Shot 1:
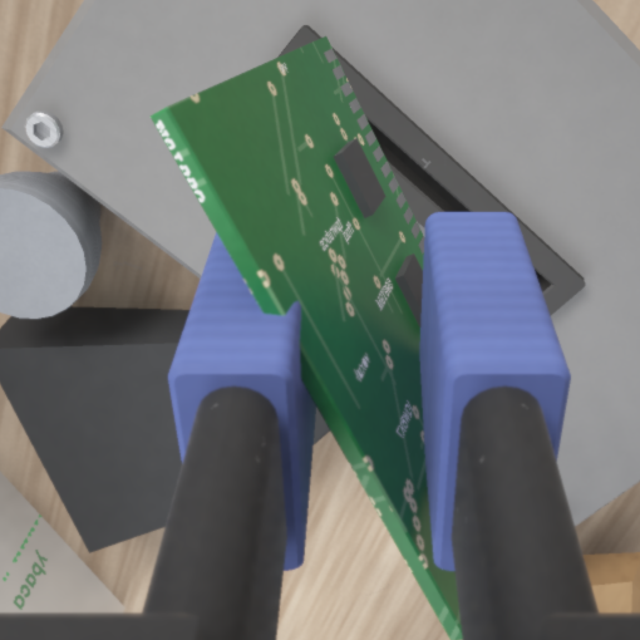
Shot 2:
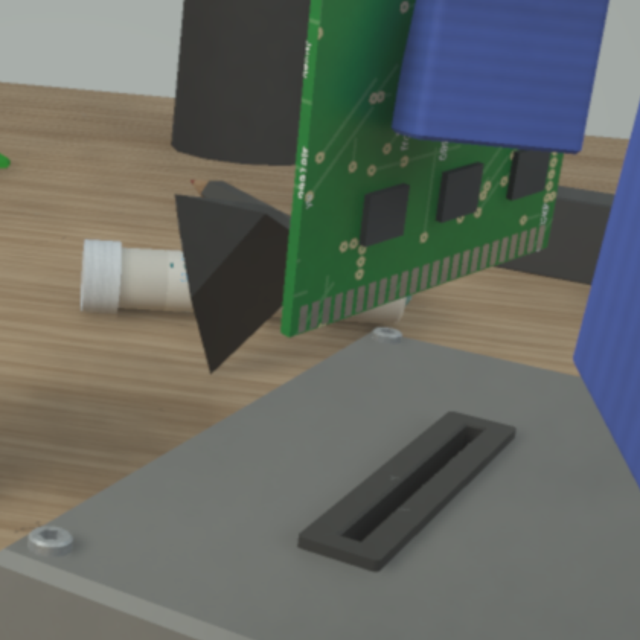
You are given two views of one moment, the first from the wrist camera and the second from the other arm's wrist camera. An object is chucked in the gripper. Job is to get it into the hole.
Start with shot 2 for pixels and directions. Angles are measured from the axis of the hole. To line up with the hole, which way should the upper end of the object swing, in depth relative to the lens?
Away from the lens

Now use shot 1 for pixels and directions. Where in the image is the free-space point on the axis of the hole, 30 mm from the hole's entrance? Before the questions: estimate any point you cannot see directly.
[432, 274]

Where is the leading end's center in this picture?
[416, 233]

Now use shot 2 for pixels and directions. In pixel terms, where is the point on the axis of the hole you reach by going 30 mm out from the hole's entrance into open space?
[449, 267]

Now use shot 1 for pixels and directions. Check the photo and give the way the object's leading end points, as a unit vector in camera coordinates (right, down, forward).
[0.22, -0.44, 0.87]

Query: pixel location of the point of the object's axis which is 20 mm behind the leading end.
[383, 297]

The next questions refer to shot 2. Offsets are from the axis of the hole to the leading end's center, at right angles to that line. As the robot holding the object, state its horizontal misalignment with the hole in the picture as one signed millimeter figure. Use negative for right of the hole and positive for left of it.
+3 mm

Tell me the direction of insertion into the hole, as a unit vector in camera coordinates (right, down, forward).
[-0.06, 0.96, 0.28]

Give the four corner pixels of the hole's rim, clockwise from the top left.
[339, 534], [466, 423], [484, 427], [359, 540]

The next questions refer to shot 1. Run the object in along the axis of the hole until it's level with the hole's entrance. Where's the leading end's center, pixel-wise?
[418, 161]

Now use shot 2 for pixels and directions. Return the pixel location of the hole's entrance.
[419, 475]

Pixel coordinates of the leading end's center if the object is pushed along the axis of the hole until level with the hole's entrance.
[395, 481]

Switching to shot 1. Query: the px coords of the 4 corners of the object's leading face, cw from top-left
[317, 46], [329, 40], [502, 395], [490, 399]

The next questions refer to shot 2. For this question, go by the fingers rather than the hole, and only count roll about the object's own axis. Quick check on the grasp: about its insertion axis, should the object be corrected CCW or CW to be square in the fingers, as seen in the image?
CW

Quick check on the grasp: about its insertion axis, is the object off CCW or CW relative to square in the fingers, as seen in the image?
CCW

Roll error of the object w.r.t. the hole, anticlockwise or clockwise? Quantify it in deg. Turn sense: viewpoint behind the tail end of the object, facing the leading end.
21 deg clockwise

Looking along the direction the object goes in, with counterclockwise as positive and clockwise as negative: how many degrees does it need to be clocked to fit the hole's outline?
21°

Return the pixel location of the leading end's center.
[422, 288]

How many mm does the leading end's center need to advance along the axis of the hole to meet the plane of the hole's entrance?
28 mm

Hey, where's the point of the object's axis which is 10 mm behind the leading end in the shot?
[432, 218]

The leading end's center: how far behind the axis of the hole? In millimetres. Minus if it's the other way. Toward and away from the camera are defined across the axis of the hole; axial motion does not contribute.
-4

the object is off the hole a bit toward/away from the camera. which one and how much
toward, 4 mm

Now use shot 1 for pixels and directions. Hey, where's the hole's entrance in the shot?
[431, 188]
